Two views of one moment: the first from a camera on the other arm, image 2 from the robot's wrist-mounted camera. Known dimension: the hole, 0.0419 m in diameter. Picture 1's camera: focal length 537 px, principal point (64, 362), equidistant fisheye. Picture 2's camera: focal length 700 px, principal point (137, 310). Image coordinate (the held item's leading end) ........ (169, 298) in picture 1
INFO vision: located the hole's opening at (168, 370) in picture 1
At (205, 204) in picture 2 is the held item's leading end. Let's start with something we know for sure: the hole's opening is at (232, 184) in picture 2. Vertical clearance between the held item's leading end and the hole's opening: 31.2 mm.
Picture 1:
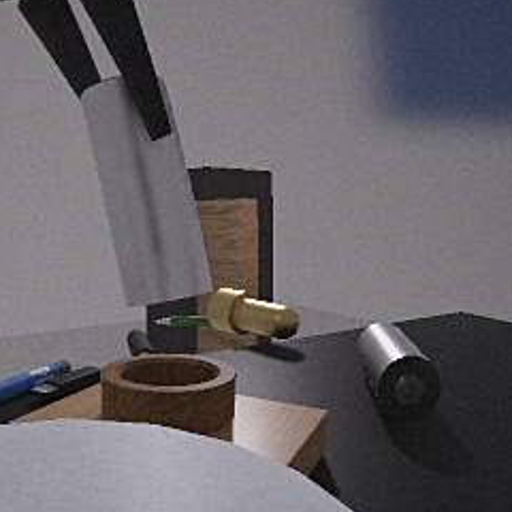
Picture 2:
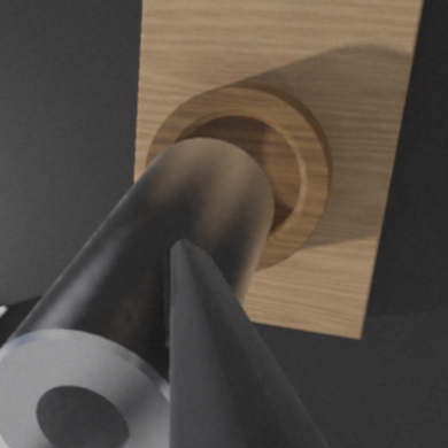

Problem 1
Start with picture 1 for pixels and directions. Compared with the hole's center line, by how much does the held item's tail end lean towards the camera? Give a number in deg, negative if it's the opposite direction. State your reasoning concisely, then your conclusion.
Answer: If it were straight, the held item would be seen about 82° from end-on
It's seen about 87° from end-on
Its tail end leans 87 - 82 = 5° away from the camera, so its tip points towards the camera
Final answer: -5

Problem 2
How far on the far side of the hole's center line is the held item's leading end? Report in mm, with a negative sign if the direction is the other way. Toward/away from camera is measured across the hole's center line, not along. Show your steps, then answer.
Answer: Picture 1: tip at (169, 298), hole at (168, 370)
Picture 2: tip at (205, 204), hole at (232, 184)
Let g be the gap along the axis, d the offset away from picture 1's camera, and s the offset to the right in picture 1
s ≈ 0.8 mm
In picture 1 it looks 30.4 mm out along the axis: 0.96 g + 0.28 d = 30.4
In picture 2 it looks 9.0 mm out along the axis: 0.25 g + 0.9 d - 0.34 s = 9.0
Solving: g = 31.2 mm, d = 1.6 mm
Final answer: 1.6

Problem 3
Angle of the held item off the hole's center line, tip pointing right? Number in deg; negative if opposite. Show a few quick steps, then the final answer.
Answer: Tip at (169, 298)
50 mm back along its center line: (145, 183)
If it were straight, that would be at (166, 179)
The difference has a component of 21.5 px left
At about 2.39 px/mm, that's 21.5 / 2.39 = 9.0 mm
Its tail end leans asin(9.0 / 50) = 10° that way, so its tip points right
Final answer: 10
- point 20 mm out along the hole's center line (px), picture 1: (168, 324)
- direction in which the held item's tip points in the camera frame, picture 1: [0.21, 0.97, 0.13]
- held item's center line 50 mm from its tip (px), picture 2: (154, 295)
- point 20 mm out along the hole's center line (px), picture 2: (219, 196)
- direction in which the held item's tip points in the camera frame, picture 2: [0.30, -0.52, 0.80]
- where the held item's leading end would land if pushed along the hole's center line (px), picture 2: (227, 183)
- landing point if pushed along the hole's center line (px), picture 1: (170, 369)
